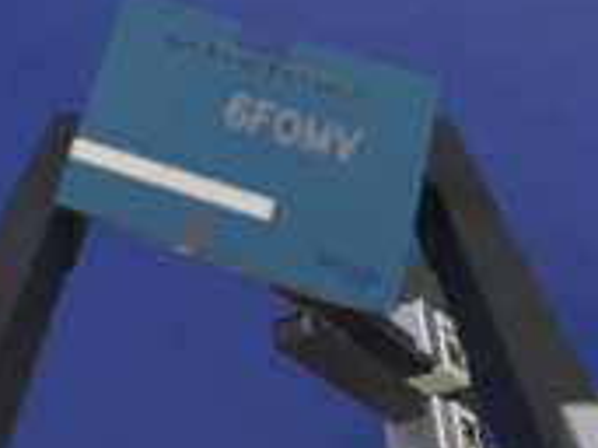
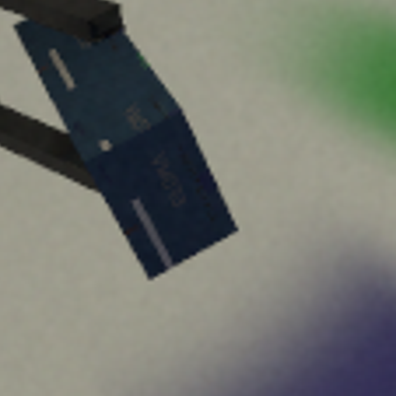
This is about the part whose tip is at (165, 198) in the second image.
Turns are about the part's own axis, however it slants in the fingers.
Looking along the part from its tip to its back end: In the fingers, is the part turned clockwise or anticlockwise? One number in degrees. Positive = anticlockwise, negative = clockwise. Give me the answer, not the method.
16
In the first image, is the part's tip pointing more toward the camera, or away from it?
Away
